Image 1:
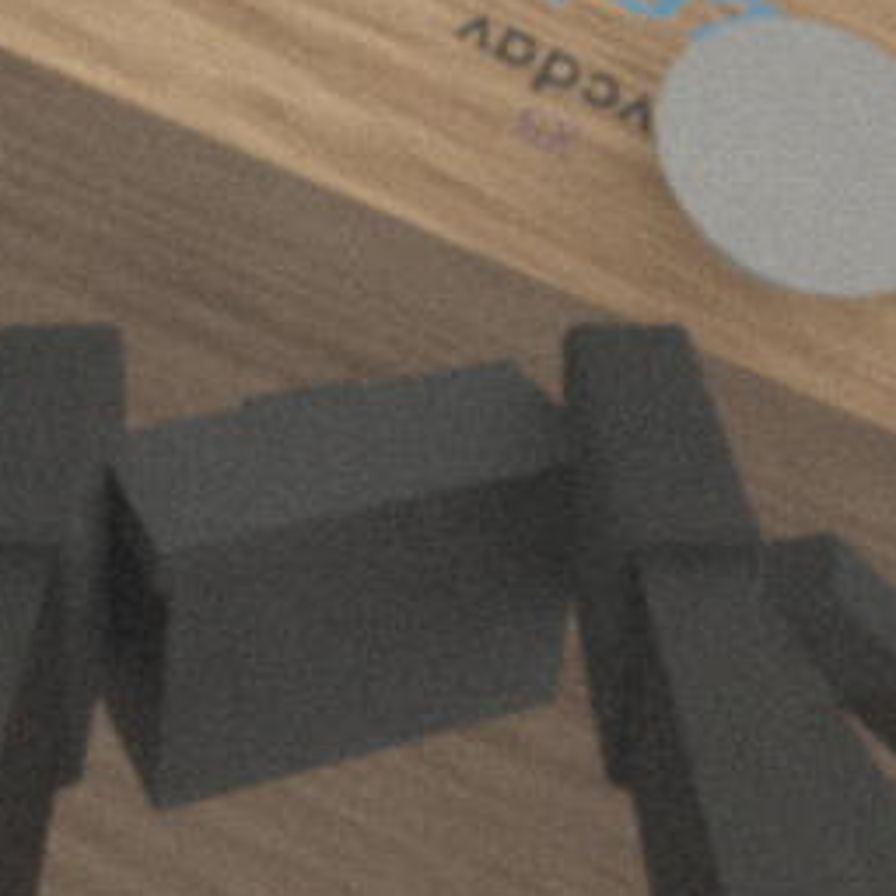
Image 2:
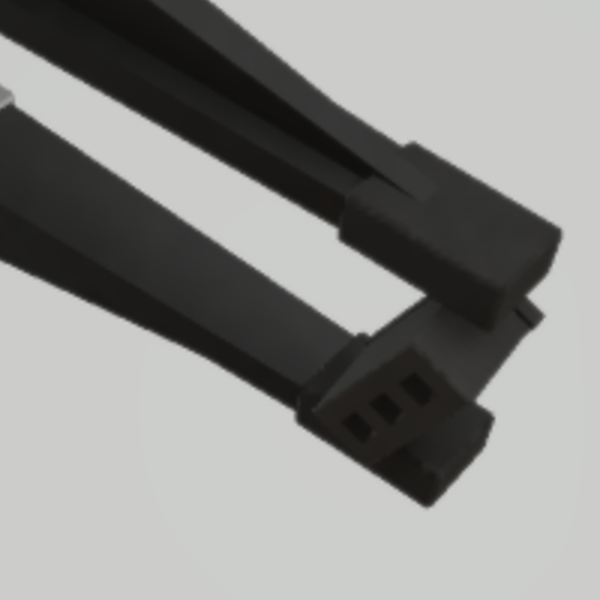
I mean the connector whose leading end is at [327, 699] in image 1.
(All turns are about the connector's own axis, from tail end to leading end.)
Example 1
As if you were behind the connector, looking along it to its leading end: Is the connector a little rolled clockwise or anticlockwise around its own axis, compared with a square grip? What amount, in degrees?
Anticlockwise, 25 deg

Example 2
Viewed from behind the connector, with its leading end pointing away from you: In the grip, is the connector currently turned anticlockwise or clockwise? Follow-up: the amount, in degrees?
Anticlockwise, 25 deg
